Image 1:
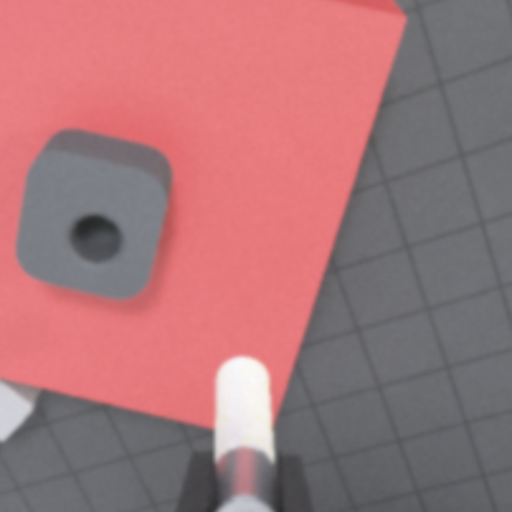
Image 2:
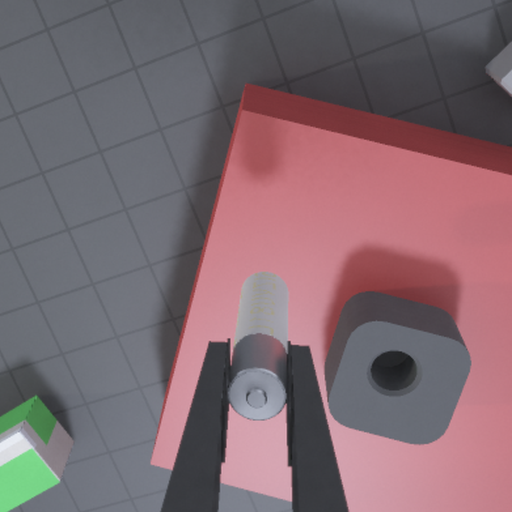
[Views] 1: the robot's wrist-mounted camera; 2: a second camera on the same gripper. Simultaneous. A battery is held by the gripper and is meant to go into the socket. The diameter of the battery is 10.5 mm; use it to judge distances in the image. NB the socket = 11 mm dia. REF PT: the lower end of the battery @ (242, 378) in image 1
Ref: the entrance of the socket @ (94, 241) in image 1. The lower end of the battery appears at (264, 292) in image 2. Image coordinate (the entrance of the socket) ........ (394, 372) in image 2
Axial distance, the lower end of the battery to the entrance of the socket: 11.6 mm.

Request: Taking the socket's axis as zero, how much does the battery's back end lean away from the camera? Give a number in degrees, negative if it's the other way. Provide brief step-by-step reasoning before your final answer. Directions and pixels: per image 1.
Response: If it were straight, the battery would be seen about 32° from end-on
It's seen about 32° from end-on
Its back end leans 32 - 32 = 0°
So: 0
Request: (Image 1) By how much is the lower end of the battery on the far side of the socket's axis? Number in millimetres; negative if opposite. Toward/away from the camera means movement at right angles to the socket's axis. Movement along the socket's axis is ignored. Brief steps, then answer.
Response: Image 1: leading end at (242, 378), socket at (94, 241)
Image 2: leading end at (264, 292), socket at (394, 372)
Let g be the gap along the axis, d the offset away from image 1's camera, and s the offset to the right in image 1
s ≈ 35.6 mm
In image 1 it looks 14.7 mm out along the axis: 0.42 g + 0.88 d - 0.2 s = 14.7
In image 2 it looks -22.7 mm out along the axis: 0.51 g - 0.76 d - 0.4 s = -22.7
Solving: g = 11.9 mm, d = 19.1 mm
So: 19.1
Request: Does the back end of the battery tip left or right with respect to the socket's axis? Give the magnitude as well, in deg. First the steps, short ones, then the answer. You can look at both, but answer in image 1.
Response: Leading end at (242, 378)
30 mm back along its center line: (244, 469)
If it were straight, that would be at (239, 467)
The difference has a component of 5.0 px right
At about 5.66 px/mm, that's 5.0 / 5.66 = 0.9 mm
Its back end leans asin(0.9 / 30) = 2° that way, so its leading end points left
So: 2 degrees right
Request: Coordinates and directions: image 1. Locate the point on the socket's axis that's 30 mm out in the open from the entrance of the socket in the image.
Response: (68, 306)
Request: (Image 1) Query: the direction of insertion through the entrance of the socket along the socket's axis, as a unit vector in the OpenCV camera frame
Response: [0.12, -0.43, 0.90]
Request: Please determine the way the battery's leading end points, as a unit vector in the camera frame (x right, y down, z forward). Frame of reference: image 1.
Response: [0.09, -0.44, 0.89]
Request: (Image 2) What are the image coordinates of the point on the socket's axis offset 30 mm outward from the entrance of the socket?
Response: (414, 446)
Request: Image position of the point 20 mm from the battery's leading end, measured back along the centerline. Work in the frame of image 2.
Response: (261, 333)
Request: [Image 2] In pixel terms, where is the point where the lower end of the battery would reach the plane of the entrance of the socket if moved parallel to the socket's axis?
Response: (265, 271)
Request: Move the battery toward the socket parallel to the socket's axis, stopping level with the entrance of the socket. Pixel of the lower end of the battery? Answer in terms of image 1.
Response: (243, 350)
